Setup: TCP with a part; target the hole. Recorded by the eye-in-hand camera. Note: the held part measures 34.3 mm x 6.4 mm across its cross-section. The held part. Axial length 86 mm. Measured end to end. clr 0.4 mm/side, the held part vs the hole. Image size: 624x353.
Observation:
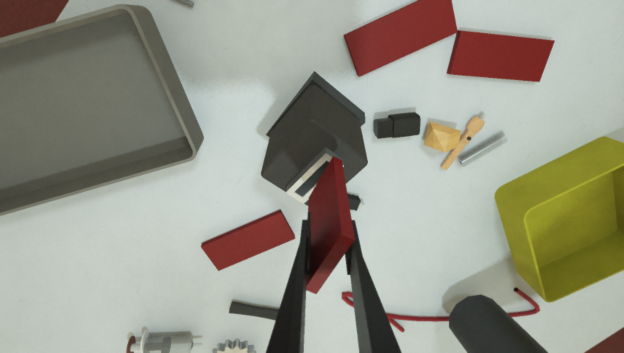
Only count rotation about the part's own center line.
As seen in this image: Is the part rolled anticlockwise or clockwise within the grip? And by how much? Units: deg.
Clockwise, 27.7°
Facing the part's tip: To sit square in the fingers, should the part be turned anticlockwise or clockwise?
Clockwise
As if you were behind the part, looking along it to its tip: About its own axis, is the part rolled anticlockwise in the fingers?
No
